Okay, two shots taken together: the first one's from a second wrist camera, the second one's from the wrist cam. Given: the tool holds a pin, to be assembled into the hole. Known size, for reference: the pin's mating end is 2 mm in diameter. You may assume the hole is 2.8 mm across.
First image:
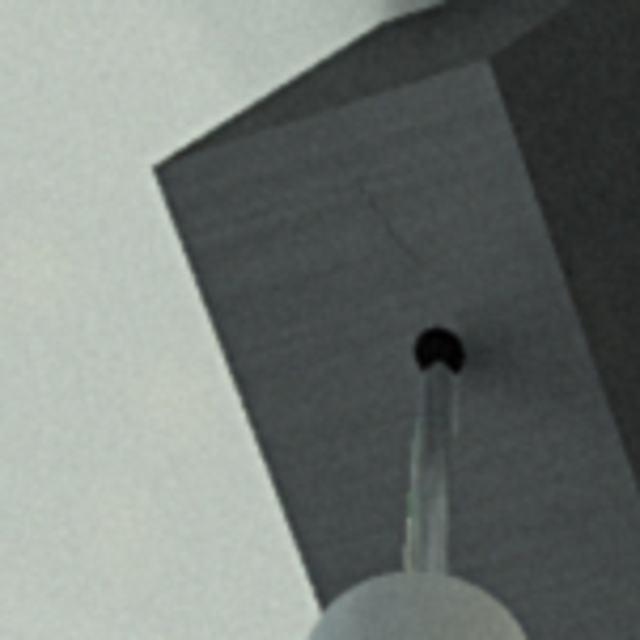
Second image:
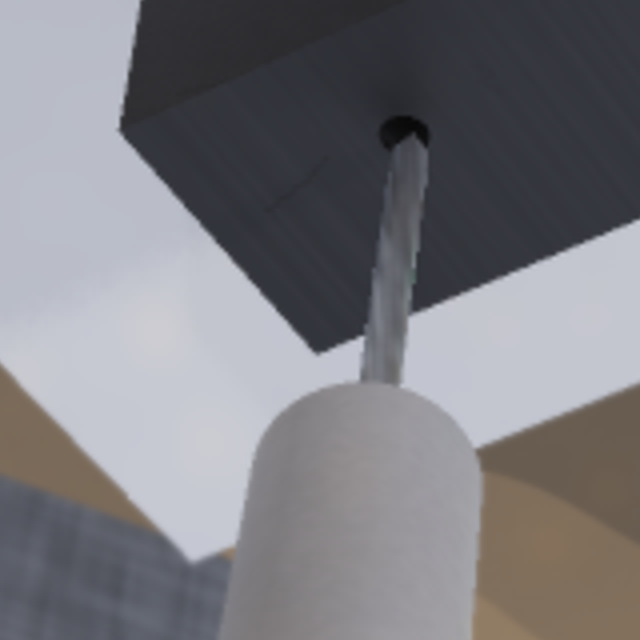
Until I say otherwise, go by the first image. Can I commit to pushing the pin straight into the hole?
Not yet. Tilt the pin's rear end 17° left and 4° up in the image, pivoting on its tip. Then push it straight in.
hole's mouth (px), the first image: (439, 353)
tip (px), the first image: (439, 363)
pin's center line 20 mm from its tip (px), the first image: (429, 509)
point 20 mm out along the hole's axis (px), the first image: (304, 467)
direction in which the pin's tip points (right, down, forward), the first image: [0.00, -0.52, 0.85]
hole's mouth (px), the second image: (404, 135)
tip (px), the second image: (412, 135)
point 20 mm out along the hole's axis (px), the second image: (382, 393)
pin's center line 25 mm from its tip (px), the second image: (385, 338)
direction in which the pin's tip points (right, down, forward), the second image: [0.00, -0.42, 0.91]
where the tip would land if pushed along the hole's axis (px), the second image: (412, 133)
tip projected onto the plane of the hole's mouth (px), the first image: (440, 362)
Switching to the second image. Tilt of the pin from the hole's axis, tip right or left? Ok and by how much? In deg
1° right
